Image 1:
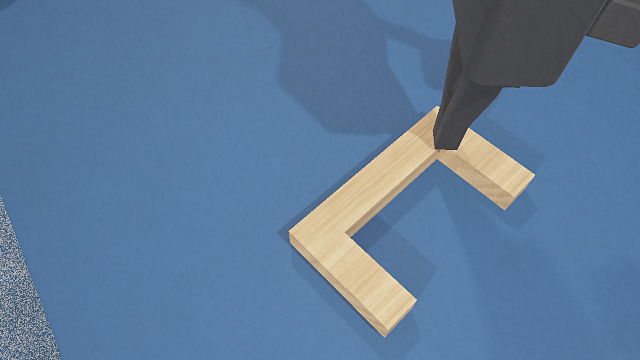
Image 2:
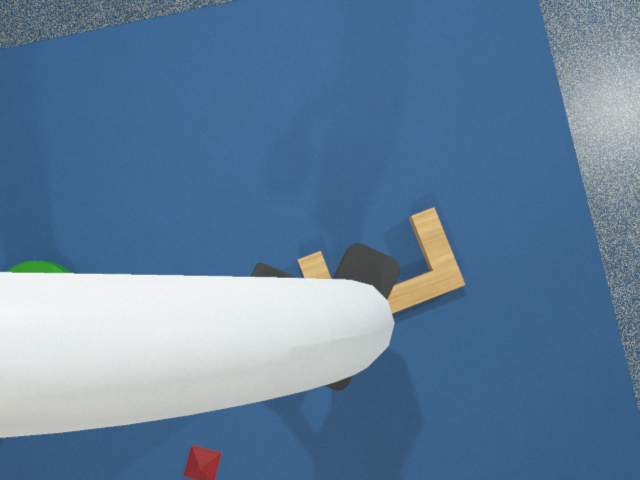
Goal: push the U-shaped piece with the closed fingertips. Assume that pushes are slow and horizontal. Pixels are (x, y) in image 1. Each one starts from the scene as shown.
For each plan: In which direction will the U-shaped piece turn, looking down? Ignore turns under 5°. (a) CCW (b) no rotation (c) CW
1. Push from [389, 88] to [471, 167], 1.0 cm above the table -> c
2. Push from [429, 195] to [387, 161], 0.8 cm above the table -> a
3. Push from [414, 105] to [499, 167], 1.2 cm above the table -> c
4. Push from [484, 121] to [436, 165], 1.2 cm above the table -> b
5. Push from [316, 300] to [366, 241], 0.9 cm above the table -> b
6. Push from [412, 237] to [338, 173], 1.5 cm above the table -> c
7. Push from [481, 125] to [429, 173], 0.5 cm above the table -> b
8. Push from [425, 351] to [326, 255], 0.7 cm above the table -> c
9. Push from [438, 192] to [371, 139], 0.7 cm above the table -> a
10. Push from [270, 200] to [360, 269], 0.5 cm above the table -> a
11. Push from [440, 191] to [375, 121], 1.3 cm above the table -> a
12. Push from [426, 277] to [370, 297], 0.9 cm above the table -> c
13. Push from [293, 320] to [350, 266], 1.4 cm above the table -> b
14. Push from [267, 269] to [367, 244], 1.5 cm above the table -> a
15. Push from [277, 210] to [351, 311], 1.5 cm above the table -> a
